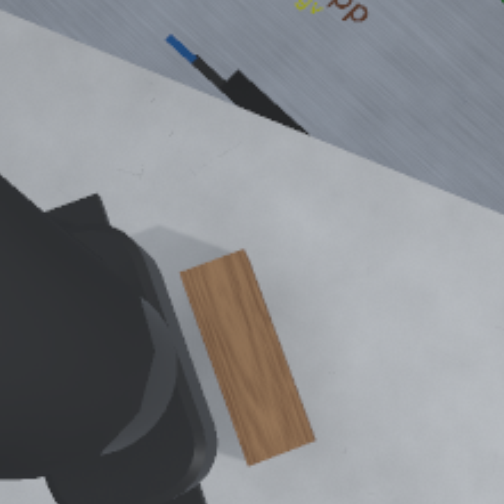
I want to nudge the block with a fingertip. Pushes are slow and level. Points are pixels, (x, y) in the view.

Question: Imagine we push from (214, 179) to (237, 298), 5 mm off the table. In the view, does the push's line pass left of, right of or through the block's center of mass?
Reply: Through it

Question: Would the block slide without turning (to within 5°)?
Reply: Yes
